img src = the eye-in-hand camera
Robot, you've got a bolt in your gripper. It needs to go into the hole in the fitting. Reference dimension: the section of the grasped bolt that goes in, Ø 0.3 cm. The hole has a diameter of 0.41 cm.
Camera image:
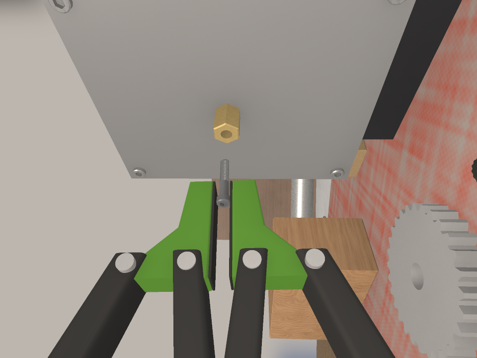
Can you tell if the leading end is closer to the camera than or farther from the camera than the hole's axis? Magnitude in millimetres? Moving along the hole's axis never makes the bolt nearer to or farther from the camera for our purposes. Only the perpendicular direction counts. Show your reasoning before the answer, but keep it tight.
Leading end at x=224, y=161, hole at x=226, y=134
Gap along the axis ≈ 10.5 mm
Pushed straight in, it lands at x=226, y=138
Its miss has a component of 4.3 px farther from the camera
Scale that way ≈ 1.99 px/mm
Offset = 4.3 / 1.99 = 2.2 mm
Answer: Farther, 2.2 mm
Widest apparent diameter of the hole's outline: 12 px
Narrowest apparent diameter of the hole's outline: 8 px
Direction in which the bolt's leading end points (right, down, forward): [-0.01, -0.80, 0.60]
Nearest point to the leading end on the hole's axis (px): x=224, y=157
